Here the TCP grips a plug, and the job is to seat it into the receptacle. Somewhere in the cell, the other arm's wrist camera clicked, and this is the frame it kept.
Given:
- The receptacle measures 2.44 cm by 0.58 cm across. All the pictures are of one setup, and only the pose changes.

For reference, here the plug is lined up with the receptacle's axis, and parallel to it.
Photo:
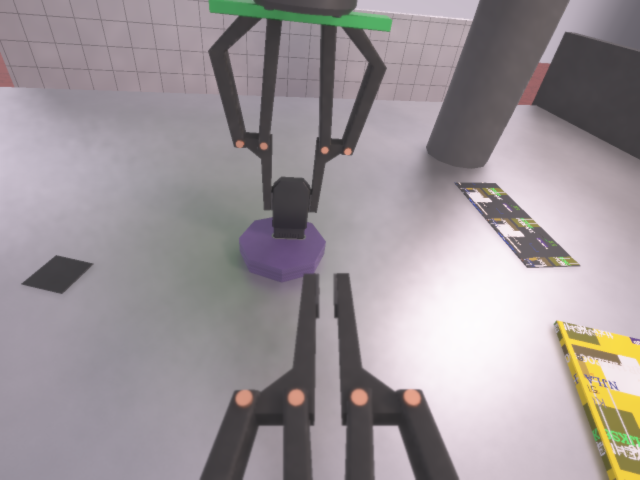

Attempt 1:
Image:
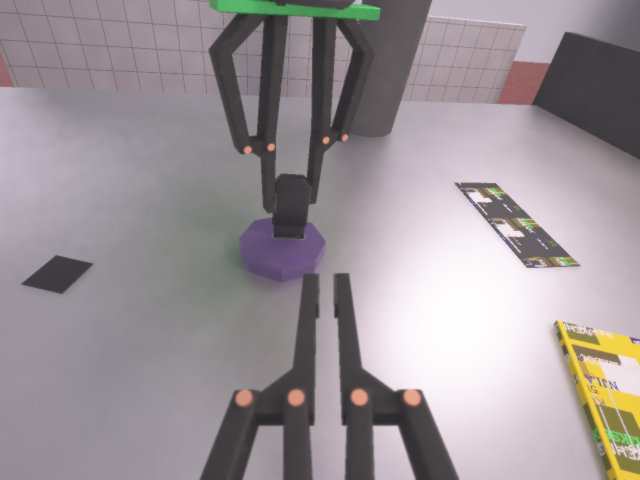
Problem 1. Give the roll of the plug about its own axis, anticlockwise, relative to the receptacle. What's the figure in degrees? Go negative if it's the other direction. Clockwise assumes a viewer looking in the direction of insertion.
0.0
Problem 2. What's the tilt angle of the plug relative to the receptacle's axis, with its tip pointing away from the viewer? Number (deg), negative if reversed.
0.0
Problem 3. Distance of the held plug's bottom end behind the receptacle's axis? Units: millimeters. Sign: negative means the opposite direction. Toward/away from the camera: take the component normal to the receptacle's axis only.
0.0
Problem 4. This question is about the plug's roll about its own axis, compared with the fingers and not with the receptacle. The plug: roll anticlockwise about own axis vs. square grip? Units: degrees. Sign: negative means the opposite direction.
-25.9
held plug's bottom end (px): [288, 233]
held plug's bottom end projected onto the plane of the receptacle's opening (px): [288, 236]

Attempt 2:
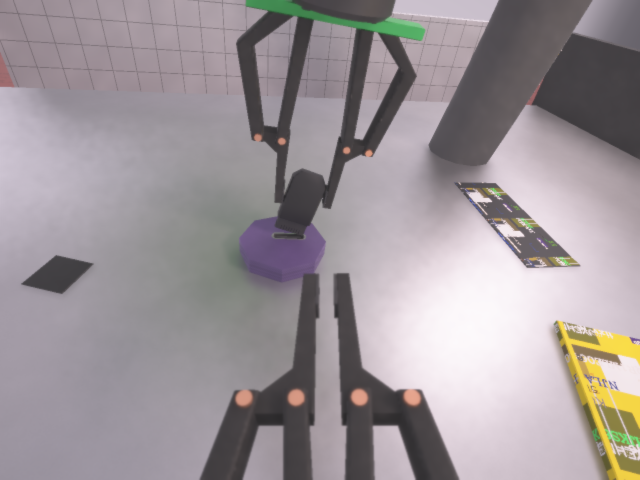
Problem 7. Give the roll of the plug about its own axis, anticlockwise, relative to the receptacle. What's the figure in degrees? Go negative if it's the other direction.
0.0
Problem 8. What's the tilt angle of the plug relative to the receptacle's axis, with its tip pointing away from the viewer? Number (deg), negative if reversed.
-8.7
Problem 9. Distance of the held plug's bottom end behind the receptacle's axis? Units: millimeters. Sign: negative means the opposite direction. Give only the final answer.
+2.3
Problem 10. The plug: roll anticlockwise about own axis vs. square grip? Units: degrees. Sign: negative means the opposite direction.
+0.5
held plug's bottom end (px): [288, 230]
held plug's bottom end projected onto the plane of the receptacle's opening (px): [288, 234]

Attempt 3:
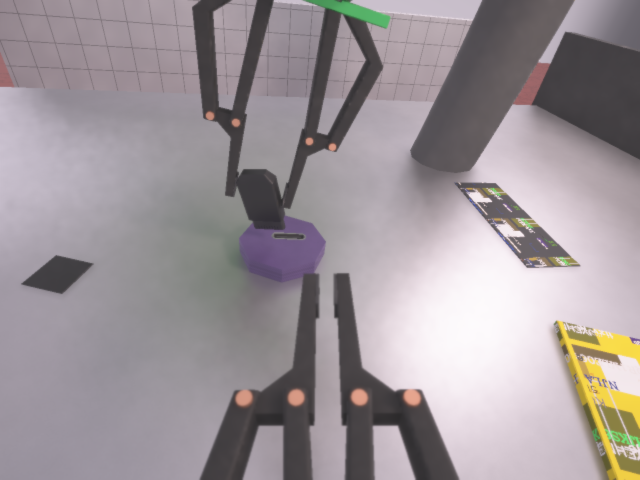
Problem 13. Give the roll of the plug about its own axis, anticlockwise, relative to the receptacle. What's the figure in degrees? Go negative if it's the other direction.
-14.2
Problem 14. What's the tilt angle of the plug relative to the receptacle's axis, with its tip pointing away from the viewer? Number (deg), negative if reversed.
+6.3
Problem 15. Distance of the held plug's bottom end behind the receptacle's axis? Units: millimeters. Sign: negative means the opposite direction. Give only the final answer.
-5.7
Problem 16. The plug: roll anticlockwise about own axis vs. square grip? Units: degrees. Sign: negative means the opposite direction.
-11.8
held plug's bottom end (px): [270, 227]
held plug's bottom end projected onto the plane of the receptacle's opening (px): [269, 239]

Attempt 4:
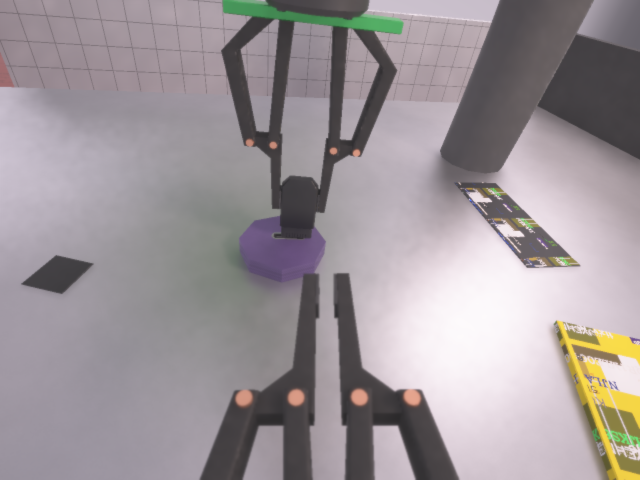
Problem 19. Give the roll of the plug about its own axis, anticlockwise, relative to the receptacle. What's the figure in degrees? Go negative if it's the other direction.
-2.9
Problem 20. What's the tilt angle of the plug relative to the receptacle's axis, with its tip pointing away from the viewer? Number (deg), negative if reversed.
-2.8
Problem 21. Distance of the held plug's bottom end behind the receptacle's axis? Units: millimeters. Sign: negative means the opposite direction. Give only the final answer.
+0.7
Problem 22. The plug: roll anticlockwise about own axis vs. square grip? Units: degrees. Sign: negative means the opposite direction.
0.0
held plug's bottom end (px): [296, 235]
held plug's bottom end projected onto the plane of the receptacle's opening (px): [296, 236]

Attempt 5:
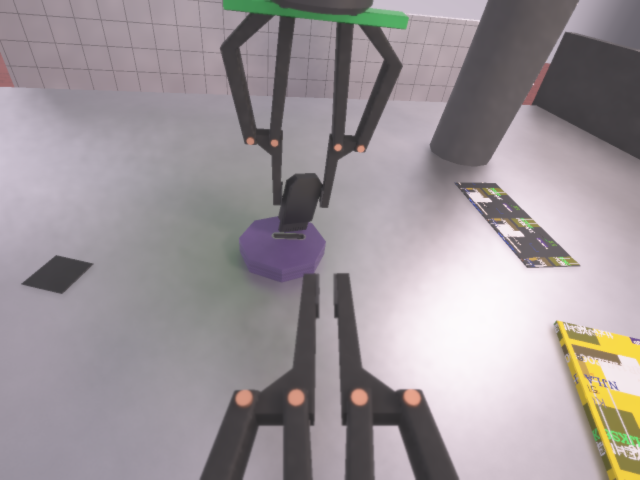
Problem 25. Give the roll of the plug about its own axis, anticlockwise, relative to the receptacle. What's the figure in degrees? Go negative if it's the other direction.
+22.6
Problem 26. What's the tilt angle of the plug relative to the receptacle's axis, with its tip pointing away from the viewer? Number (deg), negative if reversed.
+2.6
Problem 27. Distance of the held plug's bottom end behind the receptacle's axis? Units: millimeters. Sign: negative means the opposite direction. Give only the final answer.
+4.5
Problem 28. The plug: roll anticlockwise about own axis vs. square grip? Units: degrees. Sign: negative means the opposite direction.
+22.4
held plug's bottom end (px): [292, 229]
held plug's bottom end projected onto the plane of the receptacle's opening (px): [292, 232]

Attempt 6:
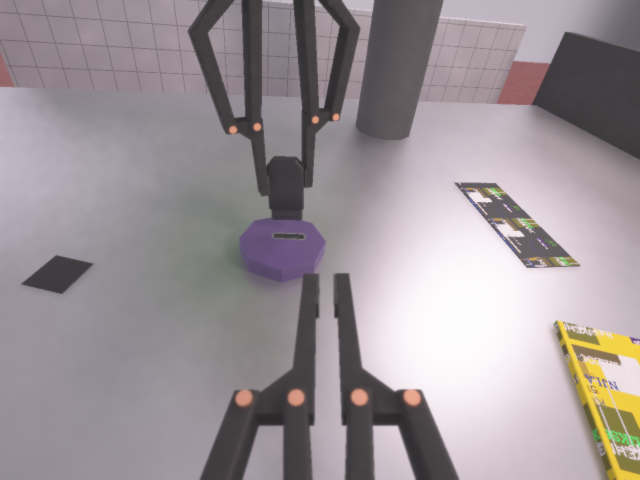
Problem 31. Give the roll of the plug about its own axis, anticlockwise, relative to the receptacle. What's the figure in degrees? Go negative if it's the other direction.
-4.2
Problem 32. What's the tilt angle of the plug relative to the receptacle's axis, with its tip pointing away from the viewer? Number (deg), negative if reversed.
-2.2
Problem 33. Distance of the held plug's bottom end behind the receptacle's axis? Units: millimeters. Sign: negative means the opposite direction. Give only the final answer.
+6.8
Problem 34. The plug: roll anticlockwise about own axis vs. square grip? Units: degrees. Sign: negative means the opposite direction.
-24.5
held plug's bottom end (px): [287, 218]
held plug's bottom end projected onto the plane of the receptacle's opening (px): [286, 230]
